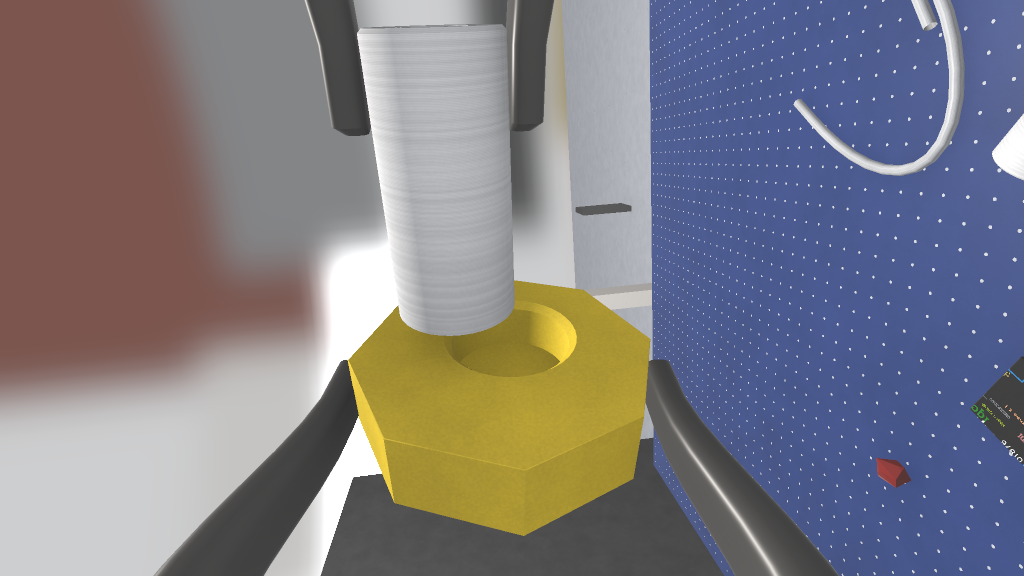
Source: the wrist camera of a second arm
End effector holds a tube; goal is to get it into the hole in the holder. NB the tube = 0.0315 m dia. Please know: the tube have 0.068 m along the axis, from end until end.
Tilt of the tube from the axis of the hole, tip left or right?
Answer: Right
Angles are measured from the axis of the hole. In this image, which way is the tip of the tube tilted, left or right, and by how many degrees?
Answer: Right, 2 degrees
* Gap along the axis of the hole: 0.9 cm
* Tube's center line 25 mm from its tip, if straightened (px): [452, 219]
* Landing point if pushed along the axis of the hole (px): [459, 331]
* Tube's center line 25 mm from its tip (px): [449, 218]
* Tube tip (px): [457, 304]
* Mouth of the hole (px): [510, 334]
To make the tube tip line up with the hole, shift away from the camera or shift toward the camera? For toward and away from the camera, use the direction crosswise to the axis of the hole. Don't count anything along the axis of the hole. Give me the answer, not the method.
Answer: Toward
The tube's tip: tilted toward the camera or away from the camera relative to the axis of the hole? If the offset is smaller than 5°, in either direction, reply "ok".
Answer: ok
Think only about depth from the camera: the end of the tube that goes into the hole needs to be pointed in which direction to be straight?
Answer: Away from the camera
